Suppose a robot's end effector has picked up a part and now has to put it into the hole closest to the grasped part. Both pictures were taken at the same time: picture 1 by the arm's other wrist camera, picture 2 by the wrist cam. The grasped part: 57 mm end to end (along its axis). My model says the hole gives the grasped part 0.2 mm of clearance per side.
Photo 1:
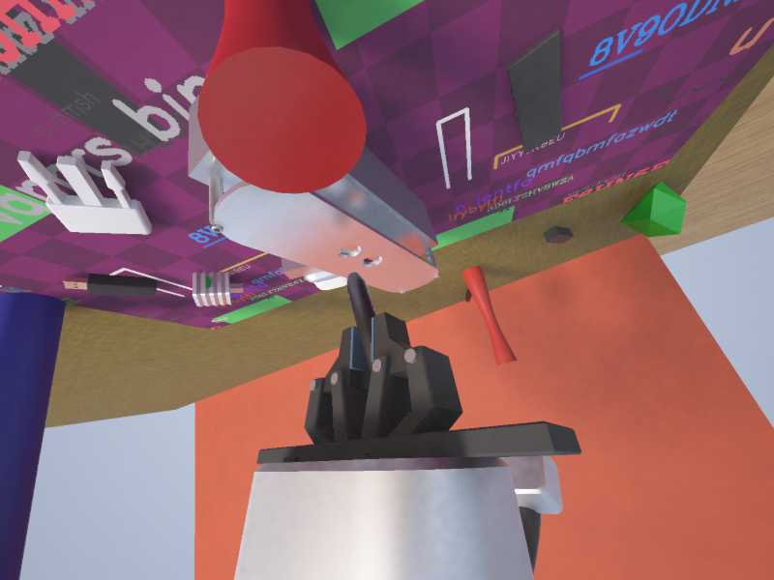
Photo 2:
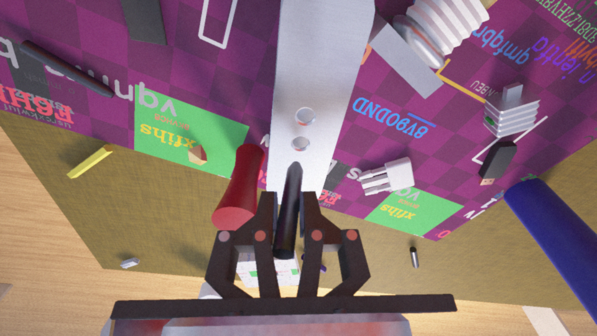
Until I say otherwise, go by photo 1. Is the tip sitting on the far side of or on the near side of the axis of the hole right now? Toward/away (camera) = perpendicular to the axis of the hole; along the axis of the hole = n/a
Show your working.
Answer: Photo 1: tip at [353, 275], hole at [349, 251]
Photo 2: tip at [296, 164], hole at [300, 143]
Let g be the gap along the axis, d the offset away from photo 1's camera, and s the offset to the right in photo 1
s ≈ -0.6 mm
In photo 1 it looks 11.4 mm out along the axis: 0.87 g + 0.5 d = 11.4
In photo 2 it looks 12.1 mm out along the axis: 0.6 g - 0.58 d - 0.56 s = 12.1
Solving: g = 15.5 mm, d = -4.2 mm
Answer: near side

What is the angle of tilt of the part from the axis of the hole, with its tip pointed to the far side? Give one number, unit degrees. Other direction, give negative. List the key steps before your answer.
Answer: If it were straight, the part would be seen about 65° from end-on
It's seen about 61° from end-on
Its back end leans 65 - 61 = 4° to the near side, so its tip points to the far side
Answer: 4
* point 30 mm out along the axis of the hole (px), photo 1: [361, 305]
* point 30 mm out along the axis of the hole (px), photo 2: [300, 177]
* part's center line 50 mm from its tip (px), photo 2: [285, 239]
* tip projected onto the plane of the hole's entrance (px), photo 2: [296, 148]
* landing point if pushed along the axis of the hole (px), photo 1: [347, 247]

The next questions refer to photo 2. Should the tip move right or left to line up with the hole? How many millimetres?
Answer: right, 2.4 mm

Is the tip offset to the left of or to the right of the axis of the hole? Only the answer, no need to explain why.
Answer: left

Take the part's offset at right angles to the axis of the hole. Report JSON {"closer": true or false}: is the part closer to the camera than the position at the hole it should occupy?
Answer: {"closer": false}

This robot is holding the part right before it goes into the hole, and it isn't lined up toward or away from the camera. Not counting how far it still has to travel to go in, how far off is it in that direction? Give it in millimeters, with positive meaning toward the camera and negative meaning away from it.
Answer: -3.5 mm
